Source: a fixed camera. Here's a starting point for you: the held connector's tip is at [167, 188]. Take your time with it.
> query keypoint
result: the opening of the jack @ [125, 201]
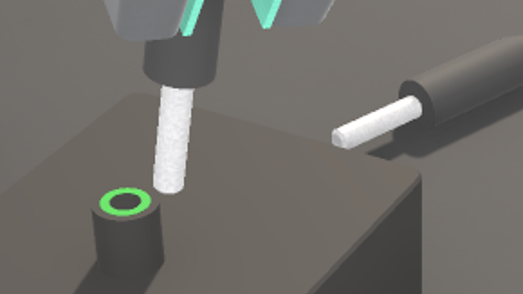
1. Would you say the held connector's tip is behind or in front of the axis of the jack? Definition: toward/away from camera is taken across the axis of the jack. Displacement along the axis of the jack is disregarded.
in front
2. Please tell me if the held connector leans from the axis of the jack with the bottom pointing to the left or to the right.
left
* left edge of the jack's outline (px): [109, 203]
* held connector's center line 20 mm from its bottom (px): [180, 56]
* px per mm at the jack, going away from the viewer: 4.0
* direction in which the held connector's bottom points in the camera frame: [-0.18, 0.82, 0.55]
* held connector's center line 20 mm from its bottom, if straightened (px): [156, 55]
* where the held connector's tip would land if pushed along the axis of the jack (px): [170, 220]
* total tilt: 9 deg
